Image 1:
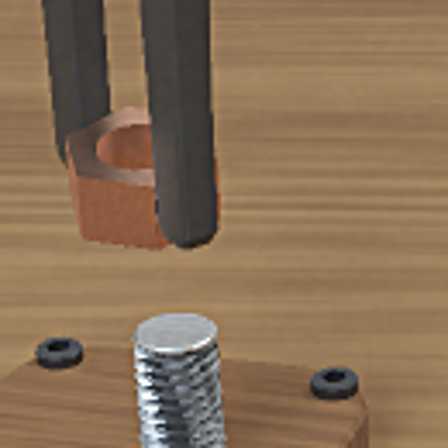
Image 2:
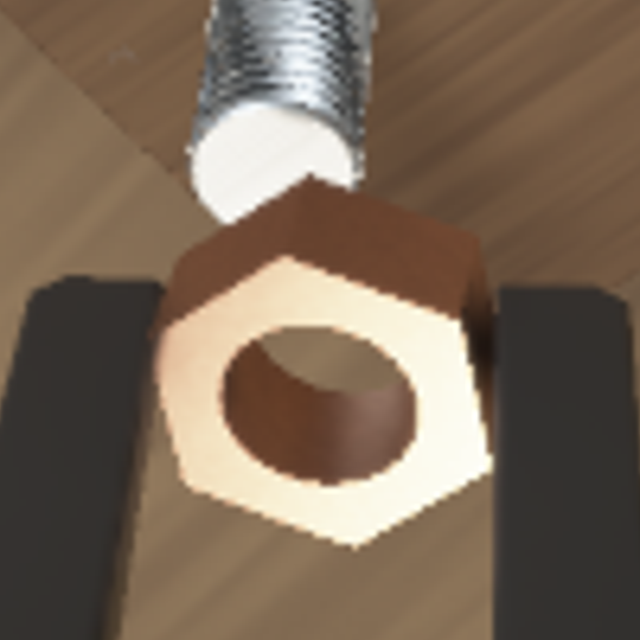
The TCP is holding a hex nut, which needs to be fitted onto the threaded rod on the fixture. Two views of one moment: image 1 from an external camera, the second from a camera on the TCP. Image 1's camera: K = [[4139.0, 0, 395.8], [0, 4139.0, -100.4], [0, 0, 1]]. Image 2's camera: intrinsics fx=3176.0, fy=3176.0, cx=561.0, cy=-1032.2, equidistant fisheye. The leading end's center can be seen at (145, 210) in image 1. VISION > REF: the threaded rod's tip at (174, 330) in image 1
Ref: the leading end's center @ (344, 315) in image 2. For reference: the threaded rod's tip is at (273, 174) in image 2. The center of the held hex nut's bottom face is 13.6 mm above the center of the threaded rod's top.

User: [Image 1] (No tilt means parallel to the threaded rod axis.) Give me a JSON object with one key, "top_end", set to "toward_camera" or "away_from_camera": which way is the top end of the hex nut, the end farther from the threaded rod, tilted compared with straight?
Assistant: {"top_end": "toward_camera"}

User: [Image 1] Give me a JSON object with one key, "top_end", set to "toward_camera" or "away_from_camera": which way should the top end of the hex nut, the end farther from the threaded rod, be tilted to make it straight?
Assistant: {"top_end": "away_from_camera"}

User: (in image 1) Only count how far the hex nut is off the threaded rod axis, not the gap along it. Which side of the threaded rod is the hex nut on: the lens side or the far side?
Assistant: the far side

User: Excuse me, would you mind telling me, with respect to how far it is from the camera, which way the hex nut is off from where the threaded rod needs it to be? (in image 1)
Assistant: Too far from the camera

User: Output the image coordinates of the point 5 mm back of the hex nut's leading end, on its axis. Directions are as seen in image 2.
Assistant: (329, 368)

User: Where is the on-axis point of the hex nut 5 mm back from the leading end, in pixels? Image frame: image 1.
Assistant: (142, 172)

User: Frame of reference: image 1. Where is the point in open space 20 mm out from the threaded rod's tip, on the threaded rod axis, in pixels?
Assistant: (163, 172)

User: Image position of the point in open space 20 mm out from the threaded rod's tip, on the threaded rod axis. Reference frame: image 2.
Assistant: (247, 391)

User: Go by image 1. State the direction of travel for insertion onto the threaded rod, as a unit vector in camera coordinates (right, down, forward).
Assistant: [0.05, 0.93, 0.36]

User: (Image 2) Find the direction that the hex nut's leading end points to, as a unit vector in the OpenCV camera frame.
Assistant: [0.09, -0.17, 0.98]

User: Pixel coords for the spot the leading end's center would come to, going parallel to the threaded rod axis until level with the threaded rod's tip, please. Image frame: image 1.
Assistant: (153, 316)

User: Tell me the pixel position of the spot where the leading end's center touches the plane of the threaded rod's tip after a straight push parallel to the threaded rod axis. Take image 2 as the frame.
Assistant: (355, 172)

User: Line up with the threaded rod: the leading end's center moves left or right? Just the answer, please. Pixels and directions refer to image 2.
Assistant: Left
